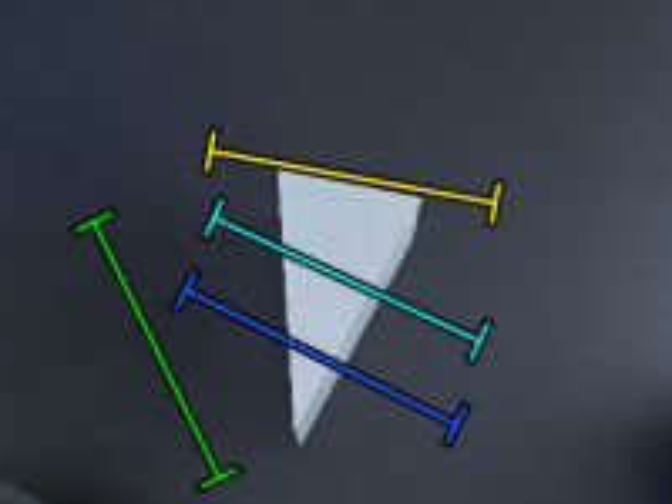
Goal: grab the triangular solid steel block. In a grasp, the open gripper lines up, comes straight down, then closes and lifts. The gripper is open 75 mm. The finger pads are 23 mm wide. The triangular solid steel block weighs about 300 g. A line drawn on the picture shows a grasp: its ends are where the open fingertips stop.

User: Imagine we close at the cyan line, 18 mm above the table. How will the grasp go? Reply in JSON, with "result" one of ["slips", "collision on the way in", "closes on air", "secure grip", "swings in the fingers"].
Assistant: {"result": "secure grip"}
